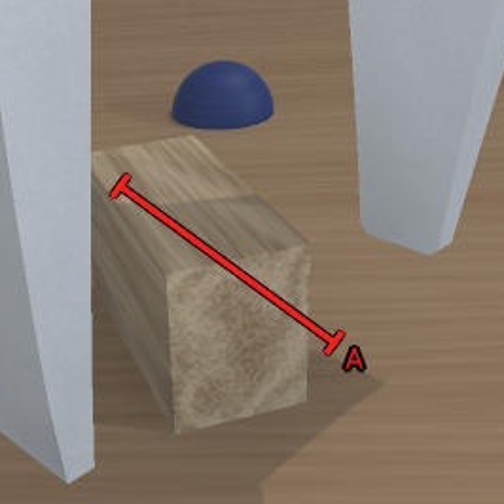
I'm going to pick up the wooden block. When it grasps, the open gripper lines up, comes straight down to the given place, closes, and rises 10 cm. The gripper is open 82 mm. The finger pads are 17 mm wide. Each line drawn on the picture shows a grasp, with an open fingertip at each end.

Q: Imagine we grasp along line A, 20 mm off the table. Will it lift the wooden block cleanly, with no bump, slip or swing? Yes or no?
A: Yes
